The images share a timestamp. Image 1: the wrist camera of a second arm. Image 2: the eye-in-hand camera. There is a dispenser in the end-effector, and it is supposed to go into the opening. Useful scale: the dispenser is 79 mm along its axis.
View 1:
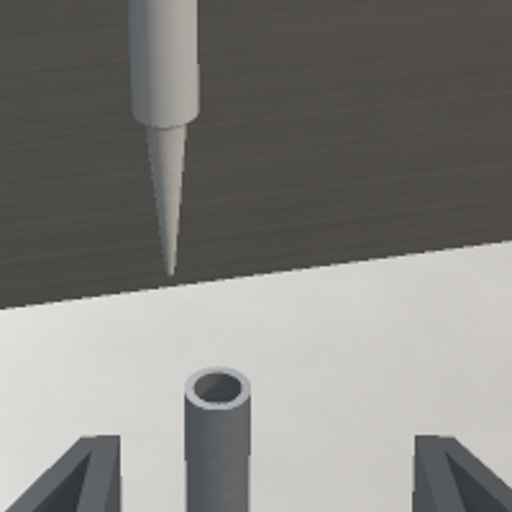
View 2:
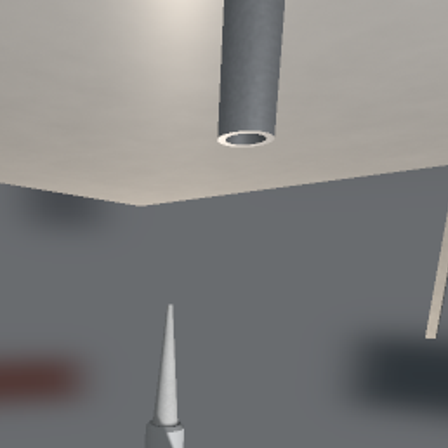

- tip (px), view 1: (170,273)
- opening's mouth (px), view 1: (217,388)
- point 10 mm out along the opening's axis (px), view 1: (217,347)
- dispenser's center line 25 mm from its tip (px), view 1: (166,151)
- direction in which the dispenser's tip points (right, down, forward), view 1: [0.00, 0.85, 0.53]
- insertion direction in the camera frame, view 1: [-0.01, 0.86, 0.51]
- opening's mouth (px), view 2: (245,139)
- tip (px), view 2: (169,304)
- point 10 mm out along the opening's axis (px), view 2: (242,186)
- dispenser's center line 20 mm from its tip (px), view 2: (166,380)
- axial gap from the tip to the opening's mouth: 38.0 mm
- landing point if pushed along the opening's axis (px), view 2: (173,138)
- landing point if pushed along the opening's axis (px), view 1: (172,438)

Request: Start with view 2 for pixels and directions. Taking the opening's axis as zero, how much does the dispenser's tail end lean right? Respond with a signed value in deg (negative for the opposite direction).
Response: -1.1

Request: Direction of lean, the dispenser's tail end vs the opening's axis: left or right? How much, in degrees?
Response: 1.1° left

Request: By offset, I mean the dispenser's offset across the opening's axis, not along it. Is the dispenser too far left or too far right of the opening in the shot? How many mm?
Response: Left, 16.9 mm

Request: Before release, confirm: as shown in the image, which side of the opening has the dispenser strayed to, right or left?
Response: Left
